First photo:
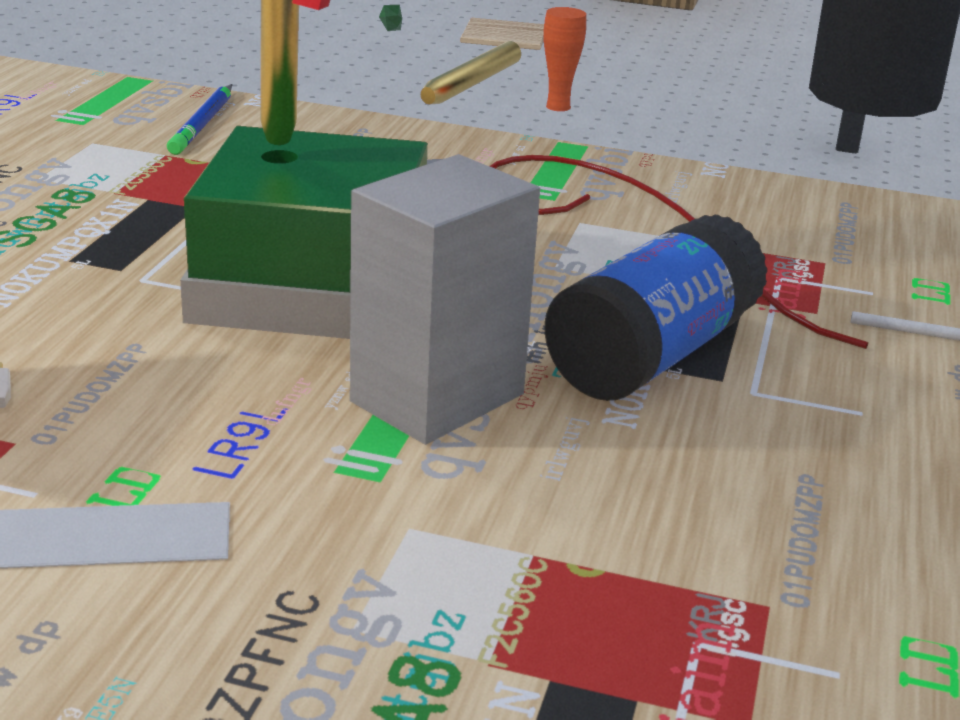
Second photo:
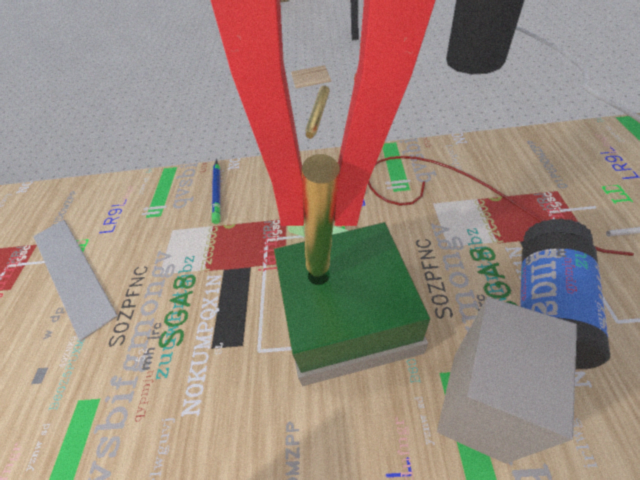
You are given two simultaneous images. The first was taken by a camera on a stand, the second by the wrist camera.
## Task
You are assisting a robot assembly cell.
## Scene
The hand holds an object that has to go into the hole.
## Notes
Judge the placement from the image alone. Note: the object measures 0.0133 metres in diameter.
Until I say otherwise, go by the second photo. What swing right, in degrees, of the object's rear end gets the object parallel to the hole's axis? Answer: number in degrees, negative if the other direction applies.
-5
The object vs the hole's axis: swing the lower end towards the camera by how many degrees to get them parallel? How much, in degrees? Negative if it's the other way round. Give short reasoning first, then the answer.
If it were straight, the object would be seen about 34° from end-on
It's seen about 23° from end-on
Its rear end leans 34 - 23 = 11° towards the camera, so its lower end points away from the camera
Answer: 11
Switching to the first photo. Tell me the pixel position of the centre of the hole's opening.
(279, 156)
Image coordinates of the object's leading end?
(278, 138)
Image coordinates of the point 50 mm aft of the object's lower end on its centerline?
(279, 18)
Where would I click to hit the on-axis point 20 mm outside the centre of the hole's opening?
(278, 106)
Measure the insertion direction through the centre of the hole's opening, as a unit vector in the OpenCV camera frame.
[-0.05, 0.87, 0.50]
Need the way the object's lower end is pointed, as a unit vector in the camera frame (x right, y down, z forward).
[-0.11, 0.73, 0.67]
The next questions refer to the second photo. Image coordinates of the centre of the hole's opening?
(318, 275)
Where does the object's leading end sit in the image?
(317, 269)
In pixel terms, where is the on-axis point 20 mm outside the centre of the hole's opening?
(315, 256)
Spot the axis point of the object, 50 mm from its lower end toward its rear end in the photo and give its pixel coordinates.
(318, 227)
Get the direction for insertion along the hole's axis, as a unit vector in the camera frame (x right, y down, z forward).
[0.10, 0.62, 0.78]
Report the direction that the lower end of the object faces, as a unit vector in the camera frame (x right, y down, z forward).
[-0.02, 0.46, 0.89]
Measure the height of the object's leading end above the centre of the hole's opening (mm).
7.6 mm
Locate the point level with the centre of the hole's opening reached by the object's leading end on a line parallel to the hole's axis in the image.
(318, 276)
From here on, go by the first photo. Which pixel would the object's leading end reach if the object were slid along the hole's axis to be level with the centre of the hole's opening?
(278, 157)
